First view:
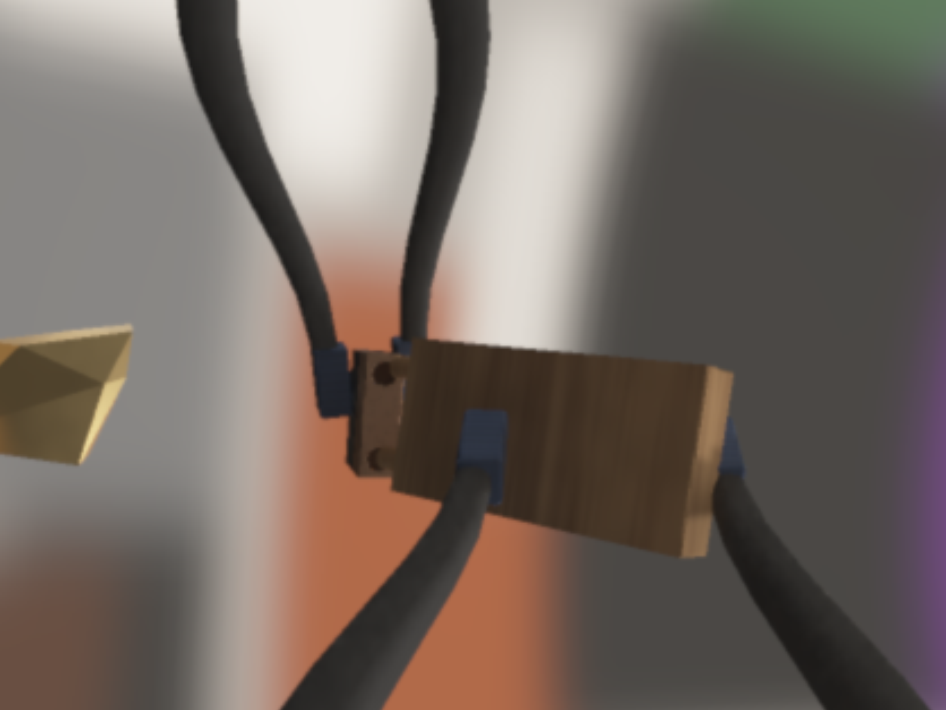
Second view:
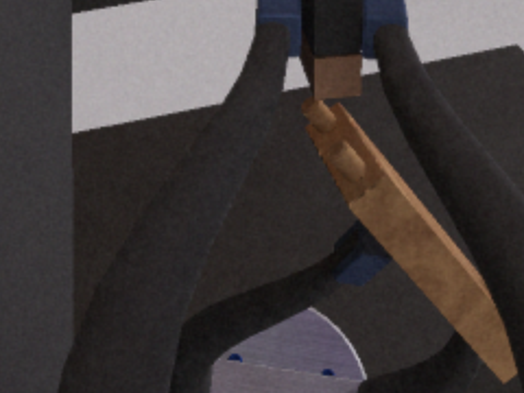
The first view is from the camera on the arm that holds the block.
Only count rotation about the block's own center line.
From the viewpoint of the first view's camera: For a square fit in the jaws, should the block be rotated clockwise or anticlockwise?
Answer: Anticlockwise
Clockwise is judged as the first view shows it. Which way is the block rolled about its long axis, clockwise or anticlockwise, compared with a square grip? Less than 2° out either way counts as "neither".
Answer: Clockwise
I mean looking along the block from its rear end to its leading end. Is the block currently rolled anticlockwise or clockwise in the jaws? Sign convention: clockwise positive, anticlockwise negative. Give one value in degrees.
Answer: +12
